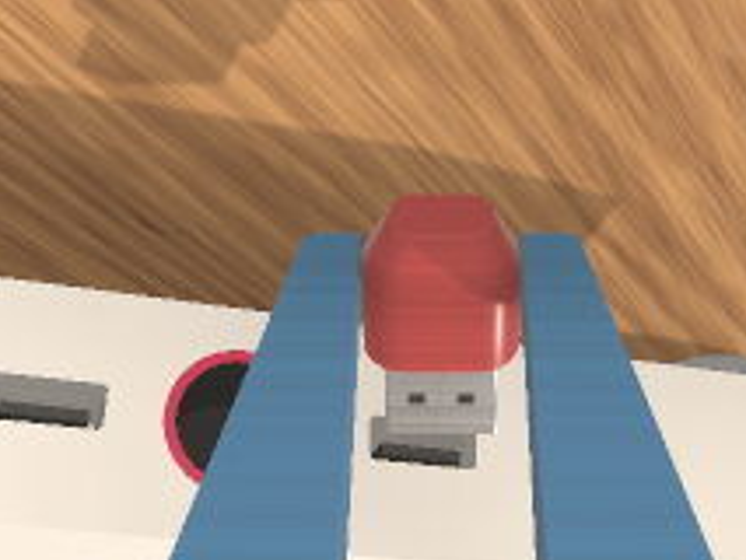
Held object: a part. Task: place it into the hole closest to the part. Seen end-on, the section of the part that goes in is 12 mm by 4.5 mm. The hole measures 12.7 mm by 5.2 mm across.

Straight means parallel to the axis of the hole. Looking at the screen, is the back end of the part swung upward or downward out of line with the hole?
upward

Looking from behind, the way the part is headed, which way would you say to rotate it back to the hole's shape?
Counterclockwise.

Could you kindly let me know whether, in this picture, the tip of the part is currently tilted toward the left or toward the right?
The tip is tilted toward the right.
